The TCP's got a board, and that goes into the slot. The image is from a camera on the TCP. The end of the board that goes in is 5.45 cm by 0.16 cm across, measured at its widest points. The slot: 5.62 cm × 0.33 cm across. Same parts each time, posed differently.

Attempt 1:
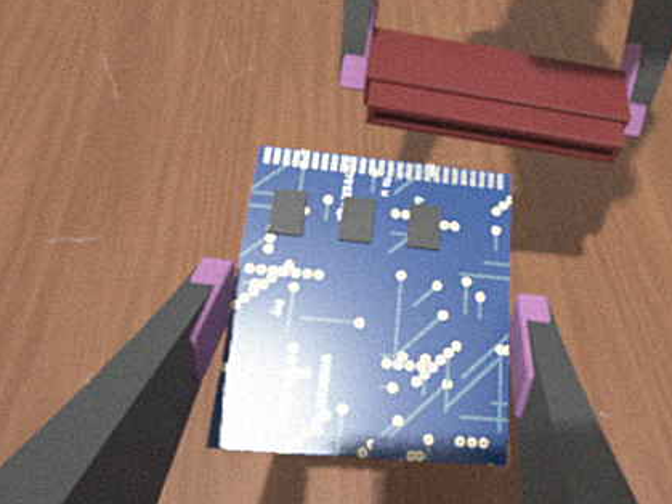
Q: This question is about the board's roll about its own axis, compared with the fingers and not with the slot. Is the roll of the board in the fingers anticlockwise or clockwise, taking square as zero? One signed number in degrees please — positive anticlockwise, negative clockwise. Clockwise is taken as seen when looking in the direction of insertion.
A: -2.9
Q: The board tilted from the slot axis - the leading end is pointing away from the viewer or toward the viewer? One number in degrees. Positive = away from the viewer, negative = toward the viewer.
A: -11.4
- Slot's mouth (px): (495, 135)
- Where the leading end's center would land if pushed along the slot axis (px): (394, 119)
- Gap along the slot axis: 12 mm

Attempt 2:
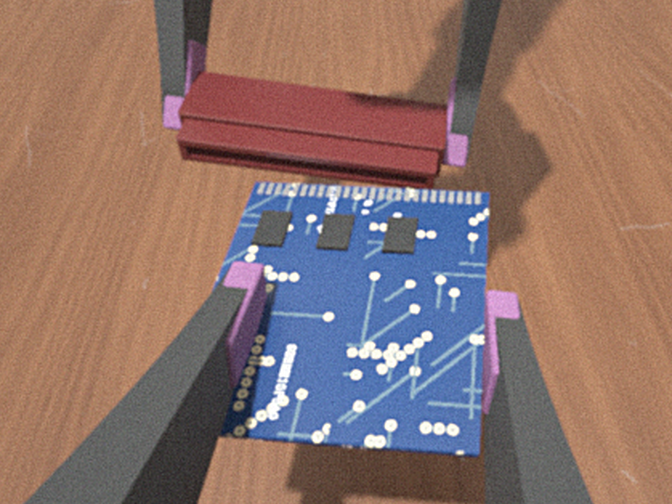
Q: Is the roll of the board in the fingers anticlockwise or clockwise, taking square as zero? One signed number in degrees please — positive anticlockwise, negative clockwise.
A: 7.5
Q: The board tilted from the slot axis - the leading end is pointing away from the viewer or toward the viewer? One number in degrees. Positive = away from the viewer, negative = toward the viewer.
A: 0.5
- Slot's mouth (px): (307, 166)
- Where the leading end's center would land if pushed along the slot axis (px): (373, 177)
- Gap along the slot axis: 4 mm

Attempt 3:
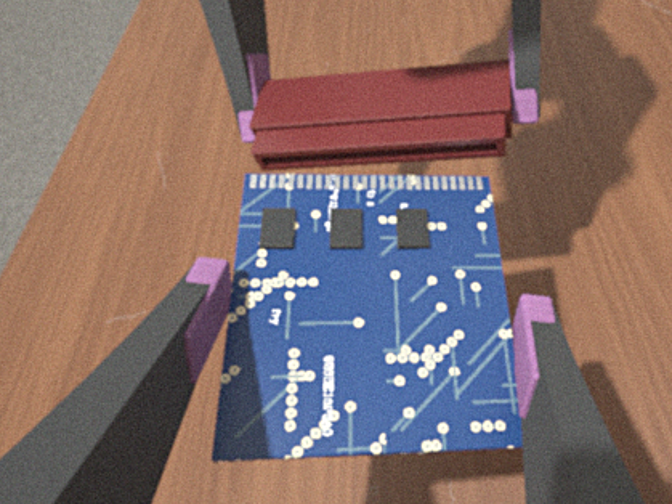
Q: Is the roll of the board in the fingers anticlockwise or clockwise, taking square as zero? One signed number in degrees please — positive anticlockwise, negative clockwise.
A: -0.1
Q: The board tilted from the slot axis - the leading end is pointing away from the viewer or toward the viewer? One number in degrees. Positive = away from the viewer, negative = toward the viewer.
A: -0.6
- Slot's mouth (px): (375, 155)
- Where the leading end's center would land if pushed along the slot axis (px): (373, 153)
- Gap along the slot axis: 7 mm

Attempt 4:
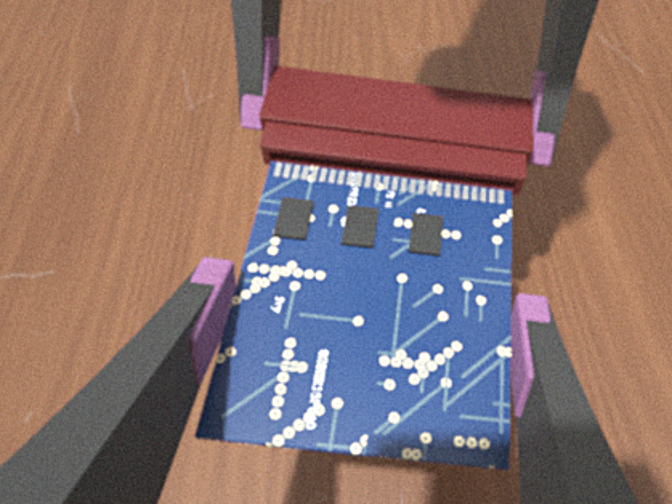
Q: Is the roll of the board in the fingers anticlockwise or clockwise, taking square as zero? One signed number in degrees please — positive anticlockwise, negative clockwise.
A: 0.0
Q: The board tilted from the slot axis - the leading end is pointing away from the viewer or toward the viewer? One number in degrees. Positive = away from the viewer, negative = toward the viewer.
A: 0.0
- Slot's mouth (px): (393, 171)
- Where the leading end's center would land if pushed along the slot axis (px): (393, 171)
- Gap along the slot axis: 2 mm

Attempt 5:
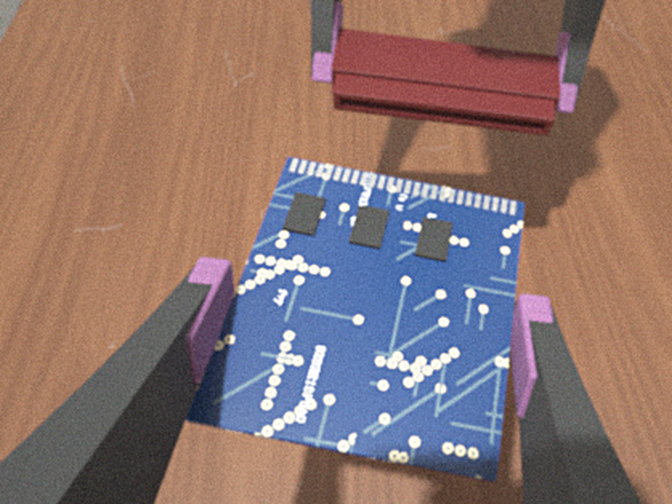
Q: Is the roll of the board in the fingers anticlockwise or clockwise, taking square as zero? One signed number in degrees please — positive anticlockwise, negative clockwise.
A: 0.0
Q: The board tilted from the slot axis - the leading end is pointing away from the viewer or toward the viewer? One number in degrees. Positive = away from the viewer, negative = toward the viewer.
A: 0.6
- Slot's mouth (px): (443, 115)
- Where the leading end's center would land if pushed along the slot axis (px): (417, 81)
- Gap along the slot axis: 32 mm

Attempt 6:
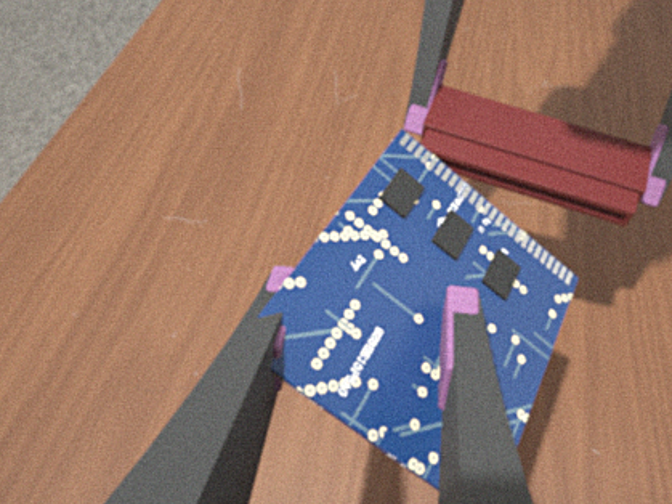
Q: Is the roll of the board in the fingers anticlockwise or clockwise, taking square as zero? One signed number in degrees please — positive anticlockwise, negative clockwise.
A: -26.5
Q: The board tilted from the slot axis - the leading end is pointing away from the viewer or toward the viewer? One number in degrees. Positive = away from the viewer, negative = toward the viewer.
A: 5.9
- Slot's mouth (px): (523, 187)
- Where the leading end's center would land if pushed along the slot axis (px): (512, 142)
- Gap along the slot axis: 21 mm
